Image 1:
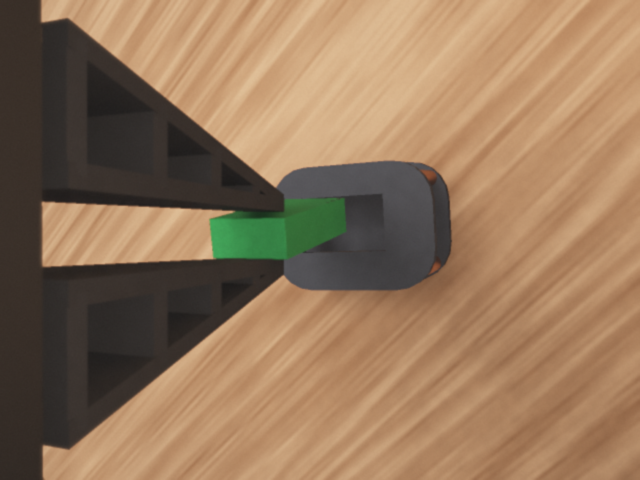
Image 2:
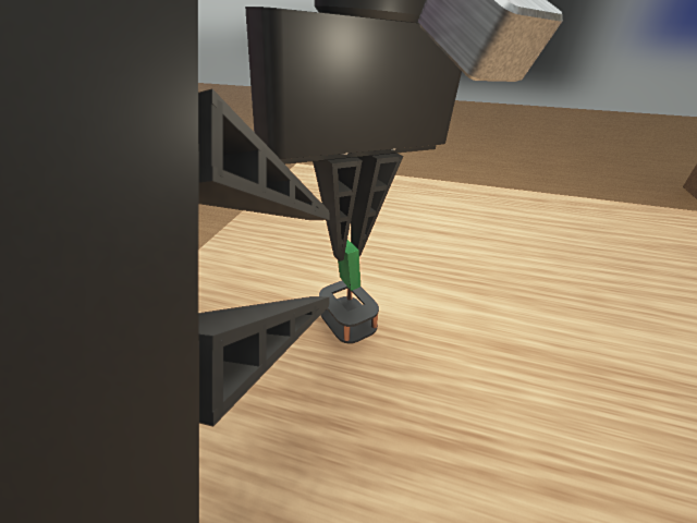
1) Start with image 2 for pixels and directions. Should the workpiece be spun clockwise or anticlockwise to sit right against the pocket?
anticlockwise
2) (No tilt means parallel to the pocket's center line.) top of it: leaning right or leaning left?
left
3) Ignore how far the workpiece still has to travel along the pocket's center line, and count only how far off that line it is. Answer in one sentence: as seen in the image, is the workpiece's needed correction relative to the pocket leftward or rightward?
Its needed correction is leftward.
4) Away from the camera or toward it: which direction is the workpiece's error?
Away from the camera.
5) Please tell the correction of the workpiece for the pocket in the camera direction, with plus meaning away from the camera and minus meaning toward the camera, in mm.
-4.1 mm
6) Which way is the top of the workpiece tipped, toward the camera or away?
toward
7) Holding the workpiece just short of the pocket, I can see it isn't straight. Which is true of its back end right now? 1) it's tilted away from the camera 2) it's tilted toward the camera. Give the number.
2
